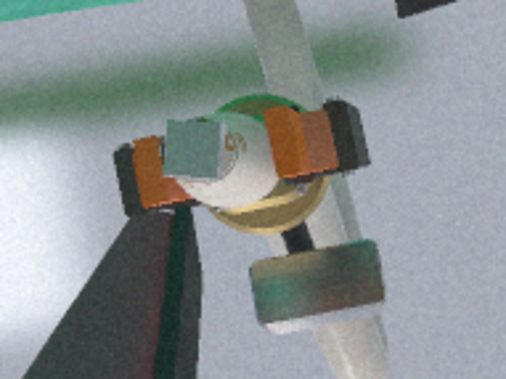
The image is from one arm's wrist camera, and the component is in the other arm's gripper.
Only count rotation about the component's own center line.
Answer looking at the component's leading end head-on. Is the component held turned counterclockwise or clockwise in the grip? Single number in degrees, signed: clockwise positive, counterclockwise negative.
16
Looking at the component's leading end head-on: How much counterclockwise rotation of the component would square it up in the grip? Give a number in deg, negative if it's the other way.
16
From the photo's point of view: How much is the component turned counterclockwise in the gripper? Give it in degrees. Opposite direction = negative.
-16
